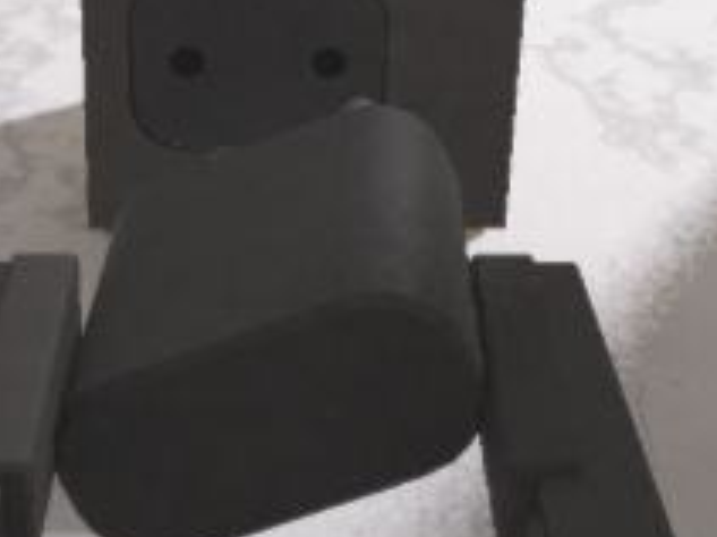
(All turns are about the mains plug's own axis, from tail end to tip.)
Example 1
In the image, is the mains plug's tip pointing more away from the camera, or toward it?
away
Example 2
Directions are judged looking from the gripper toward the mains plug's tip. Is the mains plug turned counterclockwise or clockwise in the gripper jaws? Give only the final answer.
counterclockwise
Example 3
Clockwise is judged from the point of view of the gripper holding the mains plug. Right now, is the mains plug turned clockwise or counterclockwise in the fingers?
counterclockwise
